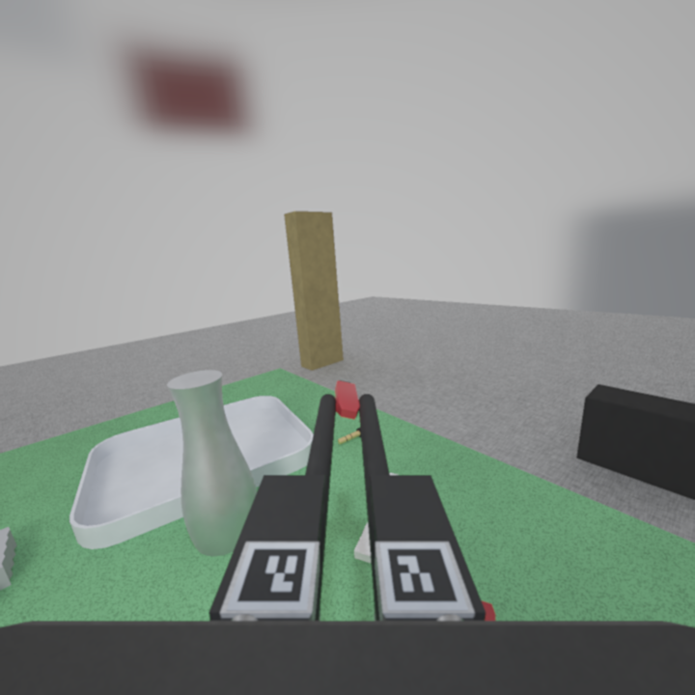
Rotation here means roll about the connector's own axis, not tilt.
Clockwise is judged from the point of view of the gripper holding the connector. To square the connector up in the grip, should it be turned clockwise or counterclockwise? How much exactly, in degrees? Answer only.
counterclockwise, 14 degrees

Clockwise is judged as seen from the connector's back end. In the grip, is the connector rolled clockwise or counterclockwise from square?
clockwise
